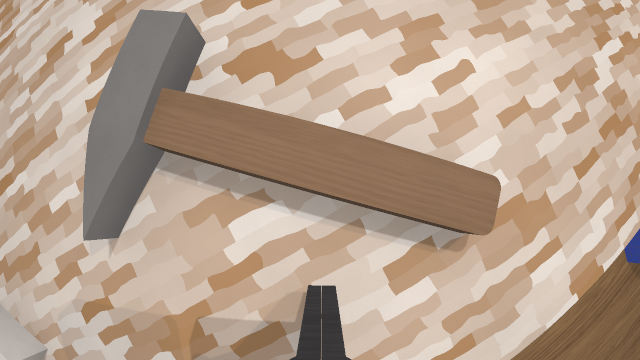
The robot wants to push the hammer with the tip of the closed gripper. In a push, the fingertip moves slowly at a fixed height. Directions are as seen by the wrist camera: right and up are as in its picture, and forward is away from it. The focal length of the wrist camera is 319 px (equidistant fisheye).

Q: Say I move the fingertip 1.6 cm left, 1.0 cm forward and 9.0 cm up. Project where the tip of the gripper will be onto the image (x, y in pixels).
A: (287, 101)

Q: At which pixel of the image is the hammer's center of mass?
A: (151, 109)

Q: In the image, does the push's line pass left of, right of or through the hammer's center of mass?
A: Right of it

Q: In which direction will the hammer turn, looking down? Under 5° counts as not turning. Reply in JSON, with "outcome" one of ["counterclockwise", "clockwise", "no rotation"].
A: {"outcome": "counterclockwise"}
